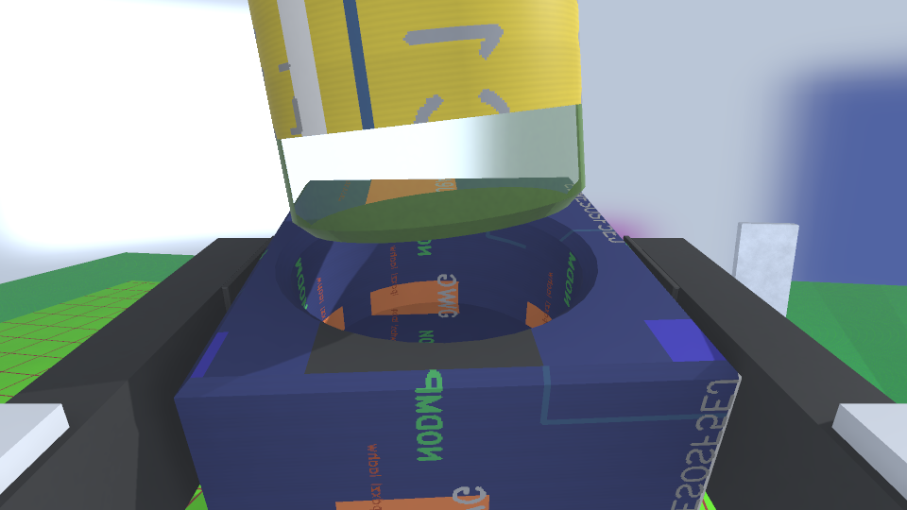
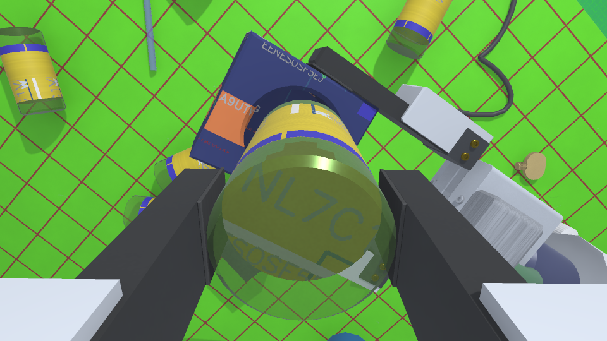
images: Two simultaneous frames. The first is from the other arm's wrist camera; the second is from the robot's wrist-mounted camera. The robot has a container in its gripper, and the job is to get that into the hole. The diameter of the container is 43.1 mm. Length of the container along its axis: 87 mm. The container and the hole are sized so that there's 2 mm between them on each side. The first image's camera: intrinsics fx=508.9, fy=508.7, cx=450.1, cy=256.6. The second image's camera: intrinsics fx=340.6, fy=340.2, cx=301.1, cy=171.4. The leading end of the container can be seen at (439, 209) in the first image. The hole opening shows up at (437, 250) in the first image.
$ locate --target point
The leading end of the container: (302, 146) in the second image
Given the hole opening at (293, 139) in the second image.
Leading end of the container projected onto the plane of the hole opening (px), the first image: (440, 257)
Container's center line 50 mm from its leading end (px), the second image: (301, 187)
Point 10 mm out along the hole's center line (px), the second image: (297, 145)
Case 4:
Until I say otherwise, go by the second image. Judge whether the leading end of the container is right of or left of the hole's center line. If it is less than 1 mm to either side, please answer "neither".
Right
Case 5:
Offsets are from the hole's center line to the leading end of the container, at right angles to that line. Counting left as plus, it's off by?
-2.5 mm
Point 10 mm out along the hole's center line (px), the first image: (437, 192)
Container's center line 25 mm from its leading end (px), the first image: (418, 32)
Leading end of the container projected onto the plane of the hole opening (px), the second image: (298, 141)
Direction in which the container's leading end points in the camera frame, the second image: [0.00, -0.34, 0.94]
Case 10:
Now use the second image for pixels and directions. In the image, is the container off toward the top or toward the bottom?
Bottom
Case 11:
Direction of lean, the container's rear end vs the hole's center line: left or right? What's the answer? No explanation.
Left
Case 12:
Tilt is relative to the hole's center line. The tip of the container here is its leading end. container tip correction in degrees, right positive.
-13
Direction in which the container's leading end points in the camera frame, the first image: [0.11, 0.96, 0.26]
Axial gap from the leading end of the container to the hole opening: 8.2 mm
